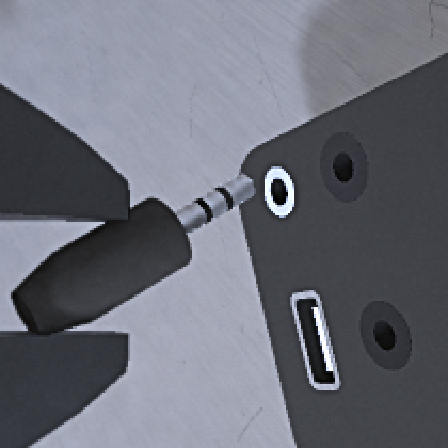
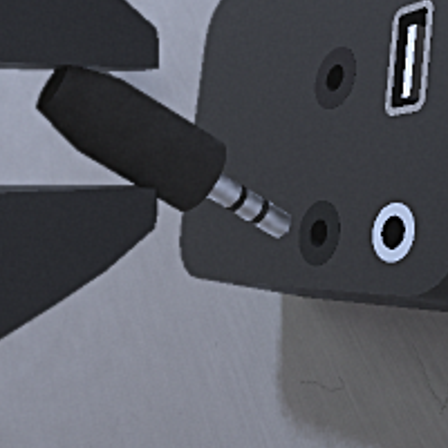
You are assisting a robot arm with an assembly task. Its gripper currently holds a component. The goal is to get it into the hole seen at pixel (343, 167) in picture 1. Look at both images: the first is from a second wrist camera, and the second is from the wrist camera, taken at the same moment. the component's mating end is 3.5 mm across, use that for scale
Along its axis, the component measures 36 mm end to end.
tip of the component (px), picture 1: (248, 183)
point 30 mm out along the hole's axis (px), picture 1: (137, 205)
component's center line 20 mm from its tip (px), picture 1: (129, 253)
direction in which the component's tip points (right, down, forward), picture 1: [0.84, -0.48, 0.24]
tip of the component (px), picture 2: (284, 227)
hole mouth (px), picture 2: (318, 233)
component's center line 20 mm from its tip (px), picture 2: (161, 152)
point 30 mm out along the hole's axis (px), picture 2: (122, 194)
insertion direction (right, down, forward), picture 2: [0.94, 0.20, 0.28]
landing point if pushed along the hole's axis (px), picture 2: (349, 240)
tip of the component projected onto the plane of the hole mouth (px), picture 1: (310, 172)

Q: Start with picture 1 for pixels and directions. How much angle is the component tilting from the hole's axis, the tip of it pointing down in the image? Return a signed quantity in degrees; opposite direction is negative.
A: -18

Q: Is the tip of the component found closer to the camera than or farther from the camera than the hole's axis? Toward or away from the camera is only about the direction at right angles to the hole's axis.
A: farther

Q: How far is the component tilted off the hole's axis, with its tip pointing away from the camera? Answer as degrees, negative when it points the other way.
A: 0

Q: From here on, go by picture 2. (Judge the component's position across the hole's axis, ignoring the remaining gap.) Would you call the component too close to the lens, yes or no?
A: Yes

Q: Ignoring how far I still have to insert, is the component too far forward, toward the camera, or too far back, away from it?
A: It's too far forward.
